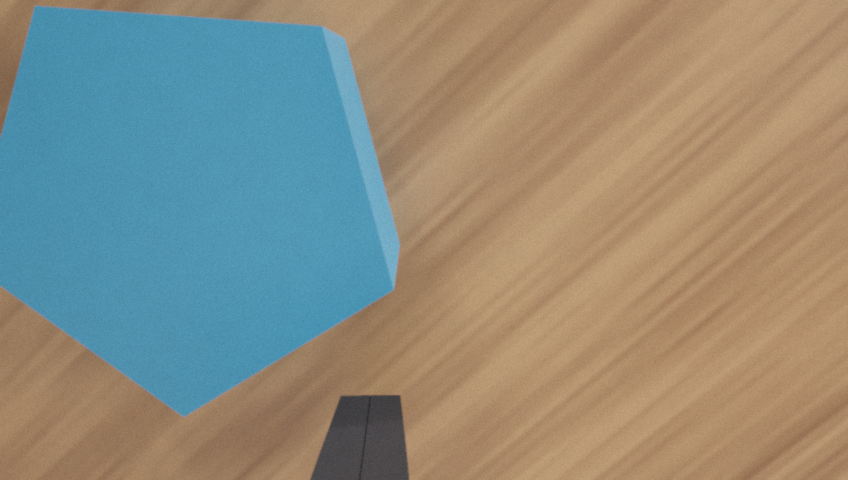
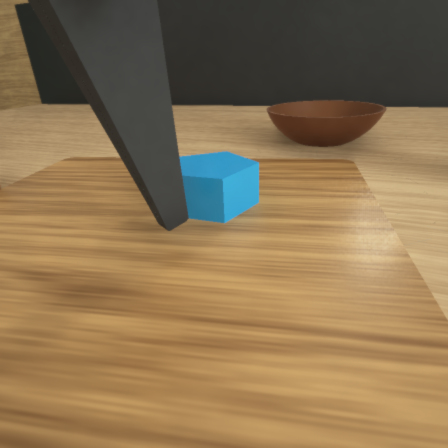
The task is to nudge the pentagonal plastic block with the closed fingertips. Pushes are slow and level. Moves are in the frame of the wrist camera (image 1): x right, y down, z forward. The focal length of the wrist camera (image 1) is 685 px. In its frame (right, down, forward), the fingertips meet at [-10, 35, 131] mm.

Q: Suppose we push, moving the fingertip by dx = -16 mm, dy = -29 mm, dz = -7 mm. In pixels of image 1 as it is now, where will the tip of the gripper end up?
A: [279, 268]

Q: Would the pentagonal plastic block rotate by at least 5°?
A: No
